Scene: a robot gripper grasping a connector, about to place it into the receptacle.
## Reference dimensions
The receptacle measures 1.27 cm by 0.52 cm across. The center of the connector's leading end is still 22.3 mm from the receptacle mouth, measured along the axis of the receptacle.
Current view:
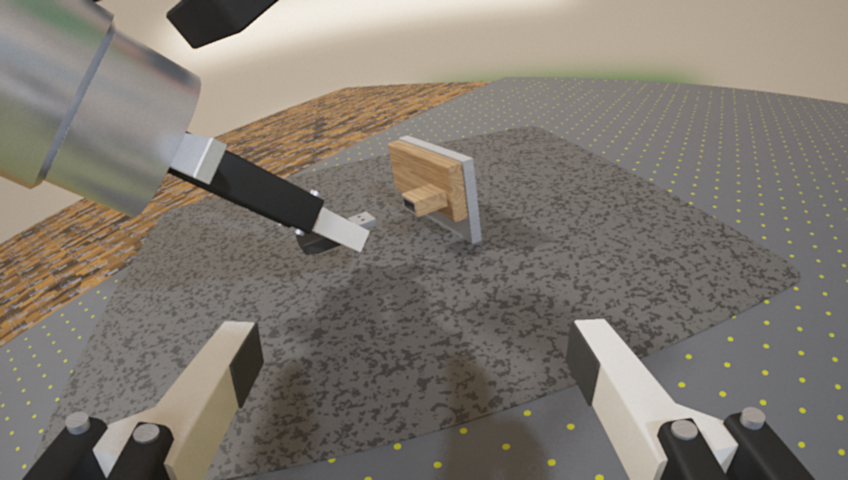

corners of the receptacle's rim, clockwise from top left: [403, 197], [414, 204], [415, 213], [404, 206]
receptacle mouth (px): [409, 205]
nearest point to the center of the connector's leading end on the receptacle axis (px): [371, 218]
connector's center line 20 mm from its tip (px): [336, 231]
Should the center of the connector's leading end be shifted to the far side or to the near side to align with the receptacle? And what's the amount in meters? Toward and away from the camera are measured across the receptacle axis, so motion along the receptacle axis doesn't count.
0.0000 m
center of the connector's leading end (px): [371, 218]
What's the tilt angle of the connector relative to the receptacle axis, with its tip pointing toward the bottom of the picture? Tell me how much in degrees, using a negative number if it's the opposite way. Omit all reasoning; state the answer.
0
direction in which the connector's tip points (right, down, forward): [0.86, -0.34, 0.38]
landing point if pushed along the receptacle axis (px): [409, 205]
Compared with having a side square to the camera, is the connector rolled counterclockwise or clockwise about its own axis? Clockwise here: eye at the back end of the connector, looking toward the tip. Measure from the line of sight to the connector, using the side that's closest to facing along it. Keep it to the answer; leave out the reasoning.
clockwise
